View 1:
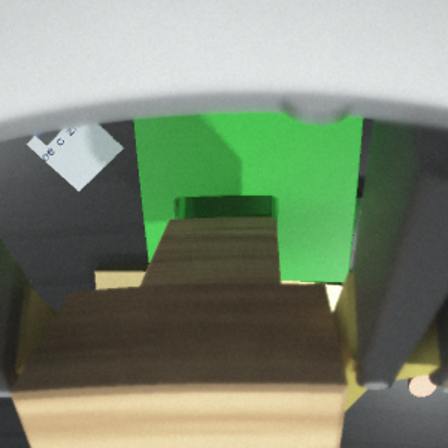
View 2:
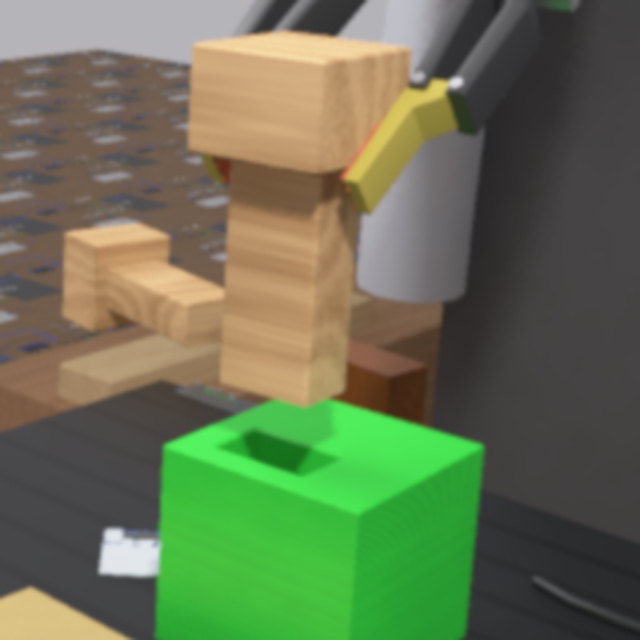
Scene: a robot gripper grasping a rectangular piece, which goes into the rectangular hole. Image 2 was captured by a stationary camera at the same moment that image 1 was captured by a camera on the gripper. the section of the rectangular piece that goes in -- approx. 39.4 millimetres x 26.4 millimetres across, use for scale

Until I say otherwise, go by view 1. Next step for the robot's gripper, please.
It's lined up and straight, so push it straight in.
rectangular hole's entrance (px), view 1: [226, 226]
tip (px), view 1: [222, 249]
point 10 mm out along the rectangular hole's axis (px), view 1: [225, 234]
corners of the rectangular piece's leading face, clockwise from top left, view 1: [167, 219], [276, 217], [275, 280], [173, 281]
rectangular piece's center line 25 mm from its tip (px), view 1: [218, 276]
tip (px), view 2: [281, 385]
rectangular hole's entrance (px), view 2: [278, 451]
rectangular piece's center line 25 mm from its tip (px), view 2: [285, 321]
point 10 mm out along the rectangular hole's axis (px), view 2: [279, 426]
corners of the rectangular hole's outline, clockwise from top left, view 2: [213, 446], [256, 427], [343, 455], [301, 476]
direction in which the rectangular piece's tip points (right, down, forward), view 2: [-0.03, 0.96, 0.27]
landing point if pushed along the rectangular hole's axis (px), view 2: [277, 451]
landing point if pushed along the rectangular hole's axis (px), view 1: [226, 227]
